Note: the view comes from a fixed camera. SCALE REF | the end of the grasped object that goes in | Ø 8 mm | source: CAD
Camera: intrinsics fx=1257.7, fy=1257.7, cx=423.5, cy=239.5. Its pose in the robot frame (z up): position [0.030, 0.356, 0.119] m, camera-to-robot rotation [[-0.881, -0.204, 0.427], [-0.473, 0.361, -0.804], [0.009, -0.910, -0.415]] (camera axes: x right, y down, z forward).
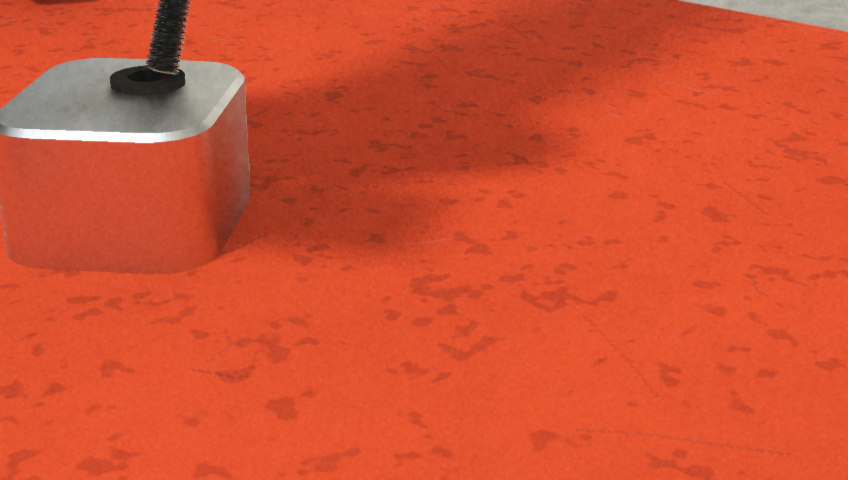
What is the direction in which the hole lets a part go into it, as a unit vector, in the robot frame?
[0.00, 0.00, -1.00]
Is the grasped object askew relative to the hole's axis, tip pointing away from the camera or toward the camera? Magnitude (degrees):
Toward, 9°
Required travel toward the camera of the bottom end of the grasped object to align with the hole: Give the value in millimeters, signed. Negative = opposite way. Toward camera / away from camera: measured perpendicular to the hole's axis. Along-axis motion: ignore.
-1
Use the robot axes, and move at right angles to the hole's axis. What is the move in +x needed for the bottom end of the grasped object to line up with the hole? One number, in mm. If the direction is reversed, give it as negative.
3
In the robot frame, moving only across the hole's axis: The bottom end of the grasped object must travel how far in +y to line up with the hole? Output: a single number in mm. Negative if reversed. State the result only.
1
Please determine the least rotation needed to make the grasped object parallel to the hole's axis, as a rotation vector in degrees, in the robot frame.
[-17, 5, 0]
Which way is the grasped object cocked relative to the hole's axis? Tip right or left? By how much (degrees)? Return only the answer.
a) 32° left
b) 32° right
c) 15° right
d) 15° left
d
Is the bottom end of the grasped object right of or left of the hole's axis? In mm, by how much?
Right, 3 mm
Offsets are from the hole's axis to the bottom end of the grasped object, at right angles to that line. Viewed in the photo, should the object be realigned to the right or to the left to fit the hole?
Left
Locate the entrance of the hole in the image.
x=147, y=75
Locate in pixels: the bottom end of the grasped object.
x=161, y=71
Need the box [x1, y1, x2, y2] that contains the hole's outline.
[127, 70, 167, 81]
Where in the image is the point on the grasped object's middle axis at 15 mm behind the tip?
x=173, y=6
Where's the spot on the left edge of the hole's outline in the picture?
x=127, y=76
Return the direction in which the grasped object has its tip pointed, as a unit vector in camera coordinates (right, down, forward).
[-0.22, 0.95, 0.21]
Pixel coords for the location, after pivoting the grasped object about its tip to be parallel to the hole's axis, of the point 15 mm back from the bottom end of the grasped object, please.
x=156, y=6
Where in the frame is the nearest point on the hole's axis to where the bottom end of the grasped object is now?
x=147, y=70
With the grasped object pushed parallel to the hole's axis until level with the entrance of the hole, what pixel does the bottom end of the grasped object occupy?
x=161, y=76
